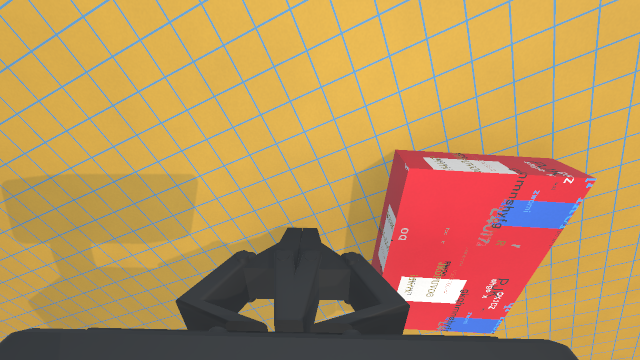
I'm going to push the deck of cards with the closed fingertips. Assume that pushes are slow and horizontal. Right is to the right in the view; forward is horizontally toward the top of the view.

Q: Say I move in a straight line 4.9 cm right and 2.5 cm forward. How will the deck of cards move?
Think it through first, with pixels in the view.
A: The push goes from (302, 242) to (419, 197).
In the view, it goes mostly right.
The center of mass is at (450, 252). Projected to the push's height, it's at (446, 247).
The push's line passes above the center of mass.
Pushing right, above the center of mass, turns it clockwise.
Answer: It slides, and turns clockwise by about 25° (seen from above).

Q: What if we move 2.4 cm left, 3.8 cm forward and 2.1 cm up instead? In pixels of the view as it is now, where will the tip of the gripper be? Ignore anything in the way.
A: (215, 194)

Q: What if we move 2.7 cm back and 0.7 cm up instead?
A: (303, 294)
